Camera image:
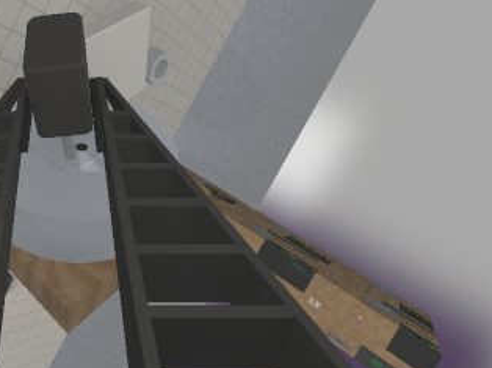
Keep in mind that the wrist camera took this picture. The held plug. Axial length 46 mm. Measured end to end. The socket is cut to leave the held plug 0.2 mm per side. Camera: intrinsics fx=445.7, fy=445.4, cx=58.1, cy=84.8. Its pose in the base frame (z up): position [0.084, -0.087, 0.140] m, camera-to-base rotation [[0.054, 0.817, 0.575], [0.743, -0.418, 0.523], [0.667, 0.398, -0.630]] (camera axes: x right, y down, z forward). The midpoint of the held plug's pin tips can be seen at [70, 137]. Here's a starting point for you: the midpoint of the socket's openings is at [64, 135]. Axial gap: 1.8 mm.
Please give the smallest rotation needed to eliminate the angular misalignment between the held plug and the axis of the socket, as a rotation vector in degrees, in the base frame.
[0, 0, -12]

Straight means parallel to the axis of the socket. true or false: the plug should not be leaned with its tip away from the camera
true

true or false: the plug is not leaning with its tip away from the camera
false

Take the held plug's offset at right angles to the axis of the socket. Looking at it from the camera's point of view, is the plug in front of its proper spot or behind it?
front

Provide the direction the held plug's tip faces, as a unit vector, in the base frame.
[0.99, 0.10, 0.00]

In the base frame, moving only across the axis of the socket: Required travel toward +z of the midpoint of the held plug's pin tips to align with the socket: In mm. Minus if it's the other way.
-4.3

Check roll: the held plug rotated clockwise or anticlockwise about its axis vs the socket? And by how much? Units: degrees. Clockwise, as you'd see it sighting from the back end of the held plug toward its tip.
42° clockwise

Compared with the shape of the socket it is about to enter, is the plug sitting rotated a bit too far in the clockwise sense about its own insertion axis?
Yes

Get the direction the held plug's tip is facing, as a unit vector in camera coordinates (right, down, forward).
[0.13, 0.77, 0.63]

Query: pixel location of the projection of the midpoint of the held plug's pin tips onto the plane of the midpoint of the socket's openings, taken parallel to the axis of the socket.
[70, 141]
